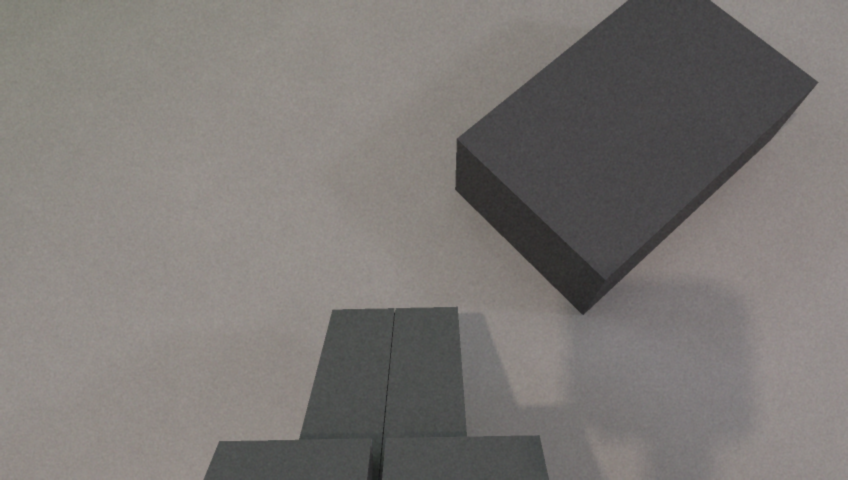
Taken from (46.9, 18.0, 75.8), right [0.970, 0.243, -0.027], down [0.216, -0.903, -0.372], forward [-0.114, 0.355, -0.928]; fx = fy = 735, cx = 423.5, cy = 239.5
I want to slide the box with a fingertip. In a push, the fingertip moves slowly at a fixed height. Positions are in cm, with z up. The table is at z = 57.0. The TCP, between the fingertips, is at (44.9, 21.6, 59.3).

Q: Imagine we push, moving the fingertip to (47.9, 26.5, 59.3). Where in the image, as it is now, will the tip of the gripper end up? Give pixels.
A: (563, 189)

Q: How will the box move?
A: It slides along with almost no turn.

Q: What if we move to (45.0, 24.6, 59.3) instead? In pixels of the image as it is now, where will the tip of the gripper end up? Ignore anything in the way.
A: (431, 231)

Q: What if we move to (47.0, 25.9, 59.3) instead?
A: (523, 200)

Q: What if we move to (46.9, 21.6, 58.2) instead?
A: (479, 377)

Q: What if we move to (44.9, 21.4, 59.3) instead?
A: (395, 355)

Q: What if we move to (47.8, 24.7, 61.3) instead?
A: (558, 217)
